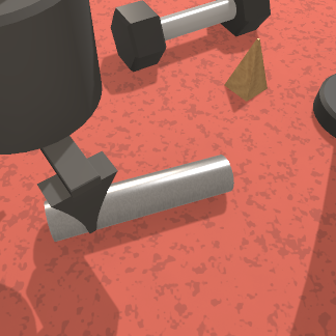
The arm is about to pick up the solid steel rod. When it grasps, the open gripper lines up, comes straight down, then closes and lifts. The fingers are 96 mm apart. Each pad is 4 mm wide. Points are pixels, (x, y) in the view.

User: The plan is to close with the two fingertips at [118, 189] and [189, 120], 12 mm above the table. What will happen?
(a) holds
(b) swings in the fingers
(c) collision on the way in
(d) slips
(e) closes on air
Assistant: c
